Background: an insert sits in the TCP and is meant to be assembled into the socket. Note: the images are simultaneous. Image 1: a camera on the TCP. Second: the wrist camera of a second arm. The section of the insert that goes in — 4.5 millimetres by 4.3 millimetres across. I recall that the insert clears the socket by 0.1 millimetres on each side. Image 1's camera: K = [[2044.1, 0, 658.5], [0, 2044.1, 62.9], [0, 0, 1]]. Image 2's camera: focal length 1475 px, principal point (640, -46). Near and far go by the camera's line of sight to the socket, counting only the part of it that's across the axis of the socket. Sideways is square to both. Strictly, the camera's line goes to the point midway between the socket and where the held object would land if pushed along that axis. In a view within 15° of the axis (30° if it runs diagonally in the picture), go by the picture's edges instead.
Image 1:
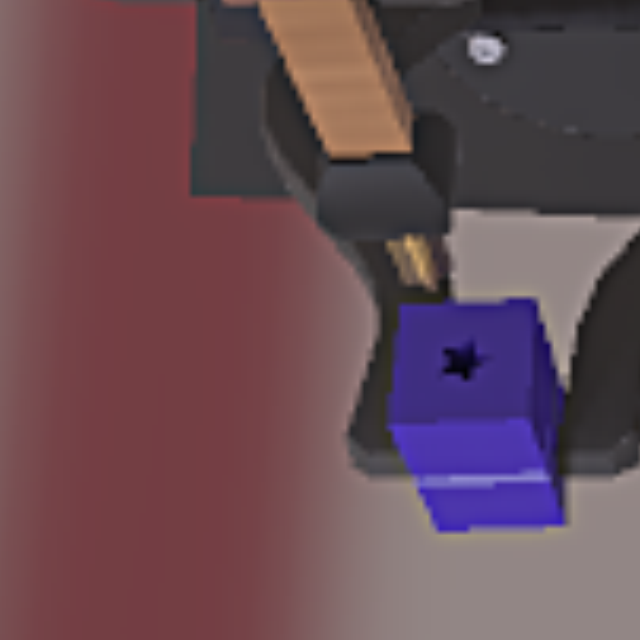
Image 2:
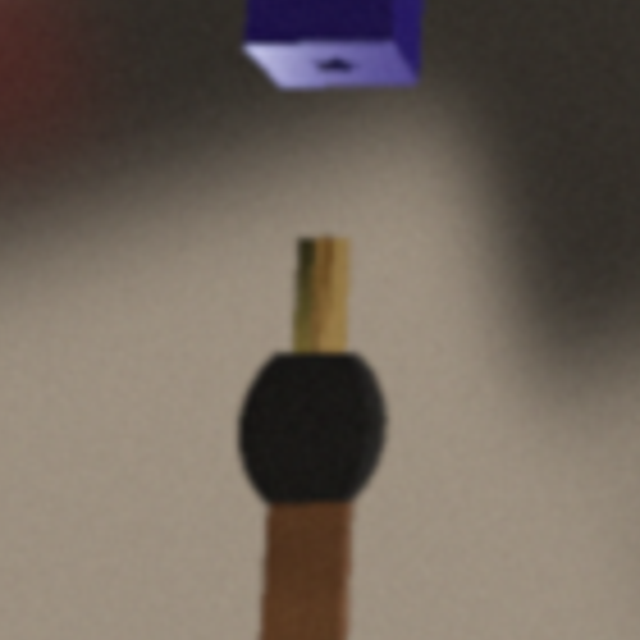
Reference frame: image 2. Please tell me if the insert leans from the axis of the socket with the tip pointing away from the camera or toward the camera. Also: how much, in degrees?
Toward, 3 degrees
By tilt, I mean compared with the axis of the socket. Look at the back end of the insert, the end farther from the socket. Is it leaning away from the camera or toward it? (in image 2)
Away
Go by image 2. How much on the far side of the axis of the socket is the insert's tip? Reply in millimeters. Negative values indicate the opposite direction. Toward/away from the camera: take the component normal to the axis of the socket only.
0
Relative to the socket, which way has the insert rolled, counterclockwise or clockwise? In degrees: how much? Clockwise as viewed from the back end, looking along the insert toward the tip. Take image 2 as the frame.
Can't tell exactly from this view: somewhere between 17 degrees clockwise and 16 degrees counterclockwise. A closer look or another angle would help.
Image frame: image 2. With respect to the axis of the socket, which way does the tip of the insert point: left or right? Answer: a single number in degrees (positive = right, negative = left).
-1
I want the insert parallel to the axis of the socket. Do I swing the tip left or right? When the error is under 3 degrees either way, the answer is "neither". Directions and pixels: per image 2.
neither
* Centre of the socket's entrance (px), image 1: (463, 360)
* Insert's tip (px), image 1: (428, 270)
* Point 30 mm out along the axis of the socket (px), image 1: (392, 174)
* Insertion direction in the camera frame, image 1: [0.11, 0.61, 0.78]
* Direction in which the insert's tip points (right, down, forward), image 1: [0.12, 0.56, 0.82]
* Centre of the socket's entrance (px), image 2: (334, 65)
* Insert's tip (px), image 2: (323, 238)
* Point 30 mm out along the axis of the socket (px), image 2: (312, 412)
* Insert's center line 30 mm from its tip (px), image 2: (305, 616)
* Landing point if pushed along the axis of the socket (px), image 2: (334, 65)
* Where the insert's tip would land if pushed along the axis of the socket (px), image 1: (463, 360)
